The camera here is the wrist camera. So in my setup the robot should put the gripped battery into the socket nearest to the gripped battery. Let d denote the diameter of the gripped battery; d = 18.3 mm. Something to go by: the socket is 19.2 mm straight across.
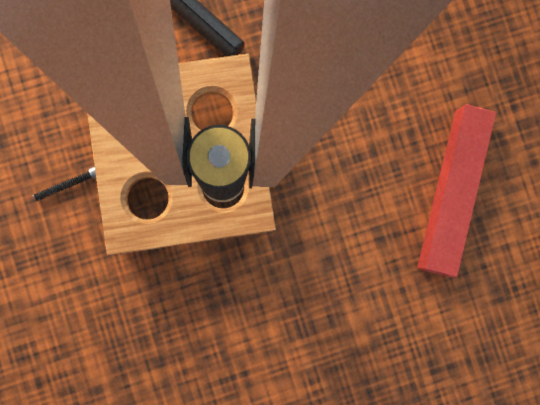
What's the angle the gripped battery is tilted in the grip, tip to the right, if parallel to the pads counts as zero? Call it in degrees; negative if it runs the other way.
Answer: -0.4
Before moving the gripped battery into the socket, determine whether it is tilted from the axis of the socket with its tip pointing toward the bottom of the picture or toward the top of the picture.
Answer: Up
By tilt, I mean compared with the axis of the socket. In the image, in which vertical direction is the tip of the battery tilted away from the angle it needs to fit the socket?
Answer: Up
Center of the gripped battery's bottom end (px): x=222, y=179
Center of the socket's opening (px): x=223, y=186
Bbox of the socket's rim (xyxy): [201, 165, 244, 208]
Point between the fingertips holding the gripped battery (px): x=220, y=167
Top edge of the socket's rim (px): x=223, y=165
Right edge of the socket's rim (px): x=244, y=186
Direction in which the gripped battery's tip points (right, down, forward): [-0.03, 0.01, 1.00]
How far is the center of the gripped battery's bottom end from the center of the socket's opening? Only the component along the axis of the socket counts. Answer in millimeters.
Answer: Hard to tell from nearly end-on: about 8 to 33 mm. A side view would settle it.
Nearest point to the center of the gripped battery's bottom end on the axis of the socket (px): x=222, y=179
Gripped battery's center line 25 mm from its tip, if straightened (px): x=221, y=170
